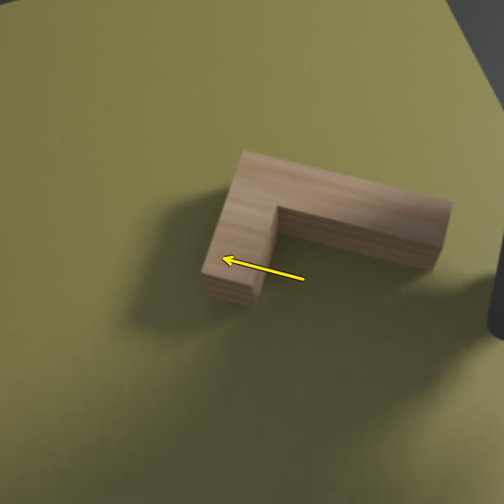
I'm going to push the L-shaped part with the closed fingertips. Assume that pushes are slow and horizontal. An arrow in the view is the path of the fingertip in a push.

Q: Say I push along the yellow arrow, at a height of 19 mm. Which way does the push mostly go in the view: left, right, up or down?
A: left

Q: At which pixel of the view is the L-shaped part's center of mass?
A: (311, 222)

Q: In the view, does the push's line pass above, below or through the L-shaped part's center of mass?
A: Below it

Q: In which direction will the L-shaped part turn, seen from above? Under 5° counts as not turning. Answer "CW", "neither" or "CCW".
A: CW
